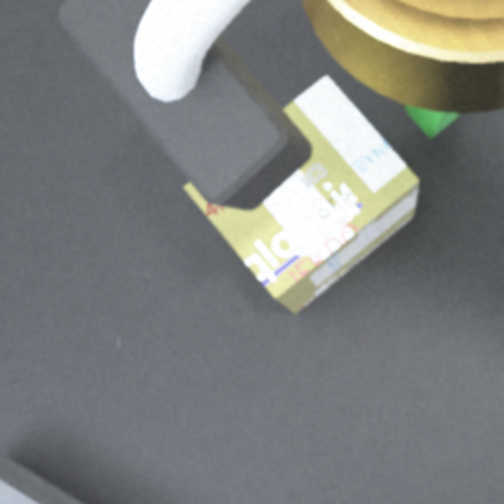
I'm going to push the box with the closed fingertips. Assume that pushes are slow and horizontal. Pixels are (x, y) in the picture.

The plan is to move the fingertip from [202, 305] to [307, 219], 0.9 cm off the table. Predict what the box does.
It slides along with almost no turn.
